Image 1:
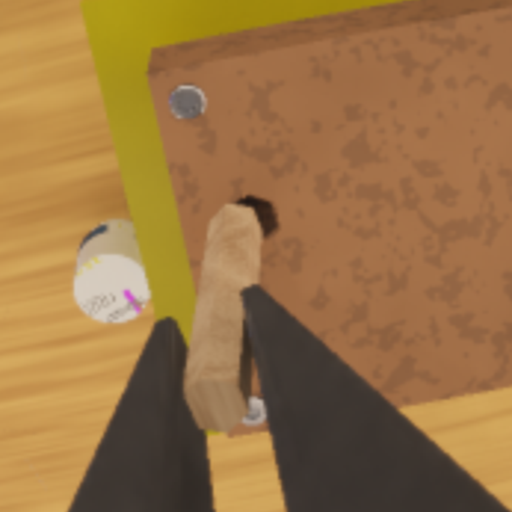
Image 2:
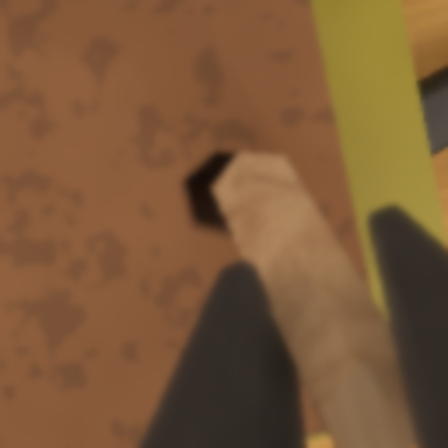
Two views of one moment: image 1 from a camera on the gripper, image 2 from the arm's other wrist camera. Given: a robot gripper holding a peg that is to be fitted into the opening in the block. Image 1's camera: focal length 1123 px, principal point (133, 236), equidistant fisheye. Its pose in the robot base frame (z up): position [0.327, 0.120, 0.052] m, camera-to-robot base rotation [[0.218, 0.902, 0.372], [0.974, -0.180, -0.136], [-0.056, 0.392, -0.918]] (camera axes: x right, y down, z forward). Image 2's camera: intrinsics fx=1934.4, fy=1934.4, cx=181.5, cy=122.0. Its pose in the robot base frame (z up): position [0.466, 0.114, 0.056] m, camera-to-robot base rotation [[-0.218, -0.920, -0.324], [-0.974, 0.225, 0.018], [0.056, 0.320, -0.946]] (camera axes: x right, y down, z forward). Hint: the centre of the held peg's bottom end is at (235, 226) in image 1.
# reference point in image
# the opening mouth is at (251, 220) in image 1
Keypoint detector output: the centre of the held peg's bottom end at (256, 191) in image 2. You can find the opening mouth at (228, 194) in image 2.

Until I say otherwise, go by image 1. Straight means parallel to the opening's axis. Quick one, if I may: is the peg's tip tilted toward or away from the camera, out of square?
Toward
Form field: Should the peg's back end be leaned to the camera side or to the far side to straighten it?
The back end should be leaned 2.3° to the camera side.
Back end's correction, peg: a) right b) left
a
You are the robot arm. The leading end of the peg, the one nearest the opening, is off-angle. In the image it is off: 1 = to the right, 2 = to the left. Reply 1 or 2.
1
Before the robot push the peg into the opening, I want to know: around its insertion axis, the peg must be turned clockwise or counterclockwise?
Clockwise
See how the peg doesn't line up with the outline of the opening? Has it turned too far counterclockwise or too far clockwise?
counterclockwise
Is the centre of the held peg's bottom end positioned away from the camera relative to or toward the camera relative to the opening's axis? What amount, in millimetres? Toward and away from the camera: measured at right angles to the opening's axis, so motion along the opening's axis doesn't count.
away, 0.3 mm
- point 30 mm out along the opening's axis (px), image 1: (260, 301)
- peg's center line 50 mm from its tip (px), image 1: (216, 395)
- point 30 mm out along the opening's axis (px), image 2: (257, 323)
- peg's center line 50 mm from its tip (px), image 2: (371, 401)
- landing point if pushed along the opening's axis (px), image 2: (255, 188)
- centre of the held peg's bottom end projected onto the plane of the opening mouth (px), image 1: (235, 224)
